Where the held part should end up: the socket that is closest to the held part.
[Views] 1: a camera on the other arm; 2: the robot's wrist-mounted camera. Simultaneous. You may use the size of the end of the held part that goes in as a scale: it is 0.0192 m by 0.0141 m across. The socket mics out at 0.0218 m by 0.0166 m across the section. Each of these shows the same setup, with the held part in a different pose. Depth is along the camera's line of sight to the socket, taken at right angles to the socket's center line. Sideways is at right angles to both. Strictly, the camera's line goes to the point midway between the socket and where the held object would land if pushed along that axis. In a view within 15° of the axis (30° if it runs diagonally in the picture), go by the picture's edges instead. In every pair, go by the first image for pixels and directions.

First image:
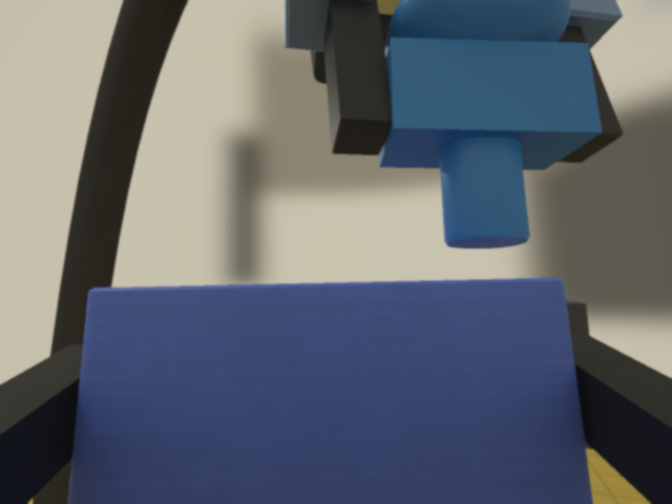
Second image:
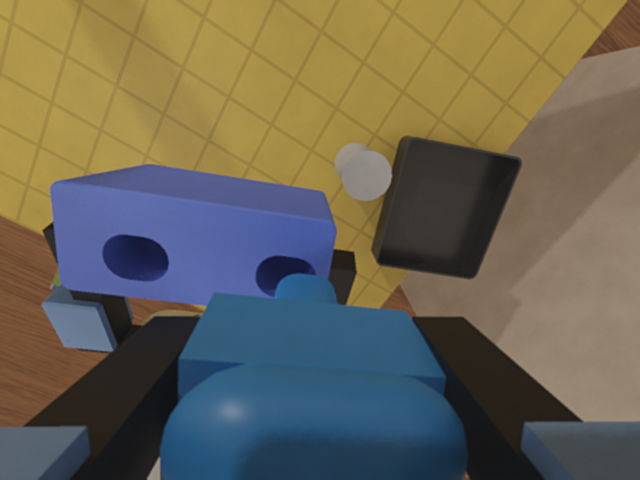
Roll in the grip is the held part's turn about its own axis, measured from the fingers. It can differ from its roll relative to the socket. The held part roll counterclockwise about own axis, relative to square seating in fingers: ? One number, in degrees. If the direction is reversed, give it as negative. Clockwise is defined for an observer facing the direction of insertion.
-7.8
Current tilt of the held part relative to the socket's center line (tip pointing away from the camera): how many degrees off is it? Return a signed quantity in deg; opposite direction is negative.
-1.9
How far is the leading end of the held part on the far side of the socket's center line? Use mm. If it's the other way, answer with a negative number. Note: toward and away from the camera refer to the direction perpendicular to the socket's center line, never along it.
3.0
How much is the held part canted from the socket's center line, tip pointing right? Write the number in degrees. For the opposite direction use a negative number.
-0.9
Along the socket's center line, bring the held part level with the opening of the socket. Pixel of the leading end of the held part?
(489, 283)

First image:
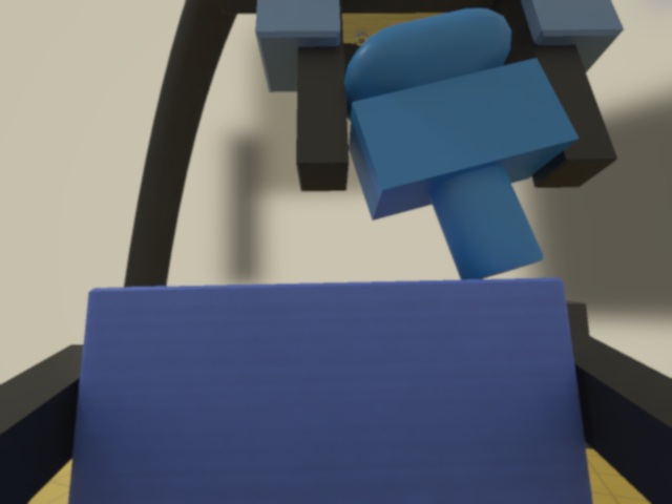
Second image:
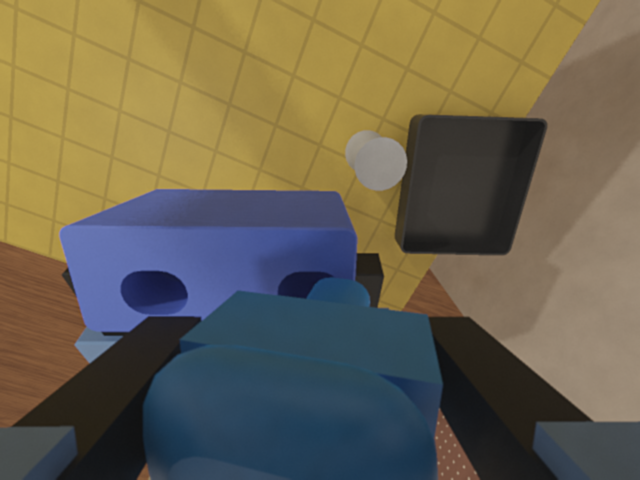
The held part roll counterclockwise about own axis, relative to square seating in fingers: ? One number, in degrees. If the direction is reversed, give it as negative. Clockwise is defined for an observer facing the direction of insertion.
-0.7
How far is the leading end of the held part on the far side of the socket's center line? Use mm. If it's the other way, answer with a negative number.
4.4
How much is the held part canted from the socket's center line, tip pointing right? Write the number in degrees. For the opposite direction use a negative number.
15.2
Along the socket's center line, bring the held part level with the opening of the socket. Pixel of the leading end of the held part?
(503, 283)

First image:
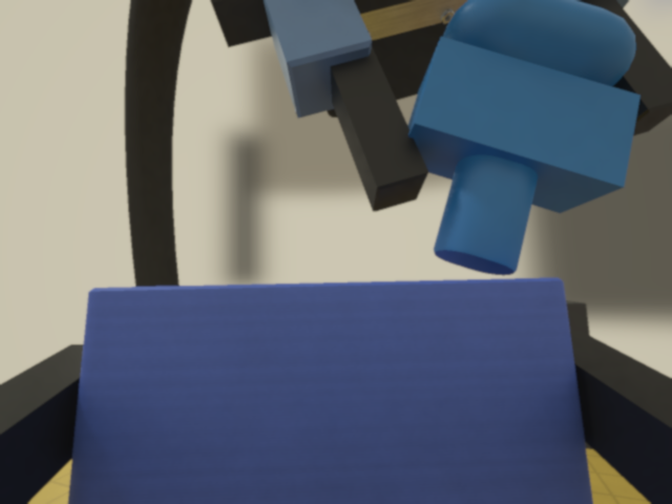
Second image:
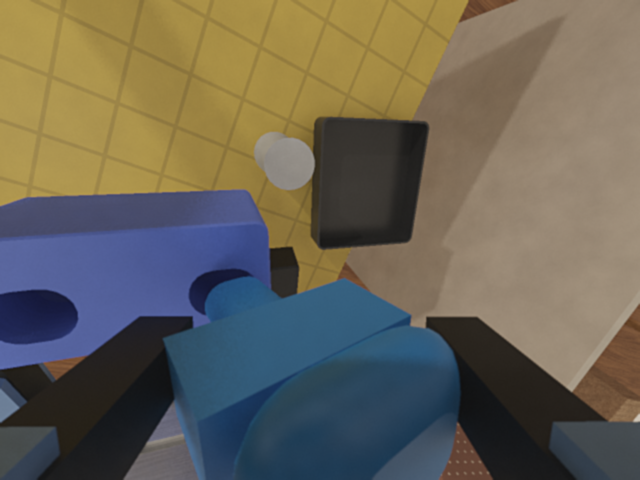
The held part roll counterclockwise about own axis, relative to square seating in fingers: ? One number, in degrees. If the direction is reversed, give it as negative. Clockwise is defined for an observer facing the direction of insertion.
0.3
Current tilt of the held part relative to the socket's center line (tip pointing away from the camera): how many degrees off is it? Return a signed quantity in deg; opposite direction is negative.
-8.3
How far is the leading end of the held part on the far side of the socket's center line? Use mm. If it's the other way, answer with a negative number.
1.3
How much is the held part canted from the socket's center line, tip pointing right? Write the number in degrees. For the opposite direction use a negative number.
-17.4
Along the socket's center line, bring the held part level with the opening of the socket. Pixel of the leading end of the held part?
(474, 283)

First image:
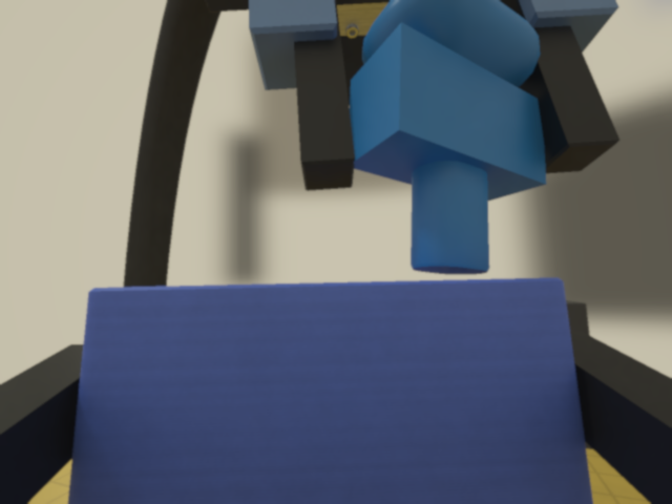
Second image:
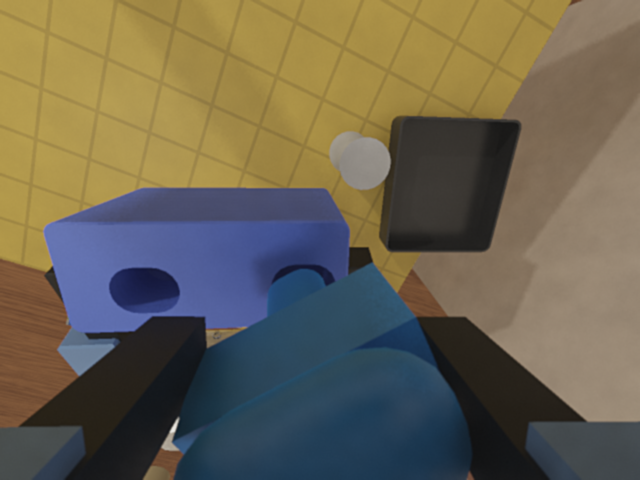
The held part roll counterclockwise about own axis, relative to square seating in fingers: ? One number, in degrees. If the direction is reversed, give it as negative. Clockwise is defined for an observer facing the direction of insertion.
27.0
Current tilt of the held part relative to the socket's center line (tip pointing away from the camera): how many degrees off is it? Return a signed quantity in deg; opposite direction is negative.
-1.6
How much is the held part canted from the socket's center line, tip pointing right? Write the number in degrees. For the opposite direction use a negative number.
-4.0
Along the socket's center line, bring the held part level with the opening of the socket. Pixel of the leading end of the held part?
(450, 284)
